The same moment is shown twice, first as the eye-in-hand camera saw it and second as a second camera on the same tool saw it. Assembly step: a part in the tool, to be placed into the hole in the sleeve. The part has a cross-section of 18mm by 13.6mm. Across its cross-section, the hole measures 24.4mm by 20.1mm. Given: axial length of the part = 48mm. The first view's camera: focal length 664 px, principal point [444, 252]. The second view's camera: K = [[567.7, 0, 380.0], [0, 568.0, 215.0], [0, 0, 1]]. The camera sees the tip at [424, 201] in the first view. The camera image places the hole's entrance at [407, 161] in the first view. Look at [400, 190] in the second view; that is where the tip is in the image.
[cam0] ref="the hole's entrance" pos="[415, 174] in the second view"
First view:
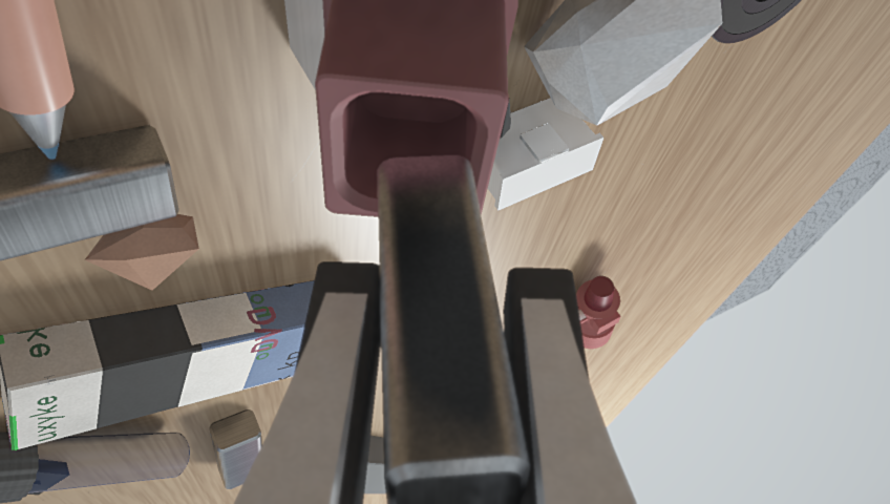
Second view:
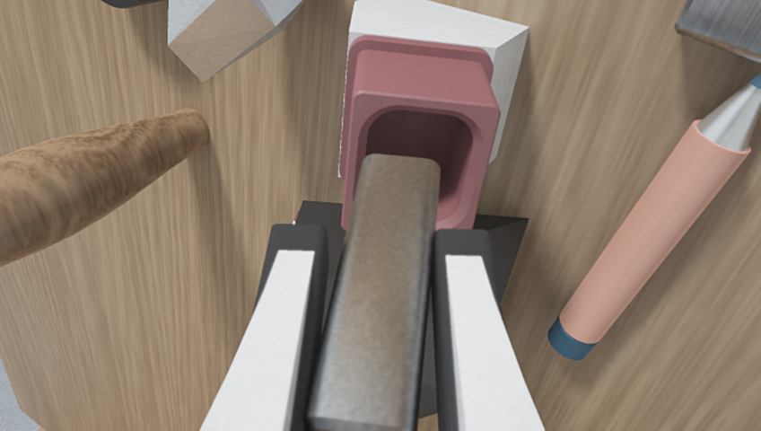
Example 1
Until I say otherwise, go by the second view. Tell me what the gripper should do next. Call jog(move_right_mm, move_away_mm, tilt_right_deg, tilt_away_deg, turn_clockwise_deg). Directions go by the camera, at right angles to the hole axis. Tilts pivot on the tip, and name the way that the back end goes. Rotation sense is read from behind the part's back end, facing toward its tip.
jog(3.0, 1.1, 8, -11, 5)
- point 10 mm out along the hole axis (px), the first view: [402, 211]
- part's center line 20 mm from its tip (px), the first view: [435, 300]
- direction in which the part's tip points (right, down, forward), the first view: [-0.09, -0.69, 0.71]
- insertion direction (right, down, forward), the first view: [0.03, -0.83, 0.56]
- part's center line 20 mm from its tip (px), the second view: [386, 278]
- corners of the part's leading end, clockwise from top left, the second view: [368, 153], [436, 160], [429, 223], [368, 217]
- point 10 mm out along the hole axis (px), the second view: [417, 202]
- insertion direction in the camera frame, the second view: [0.01, -0.57, 0.82]
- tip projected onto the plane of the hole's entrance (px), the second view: [399, 170]
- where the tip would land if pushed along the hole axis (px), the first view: [427, 165]
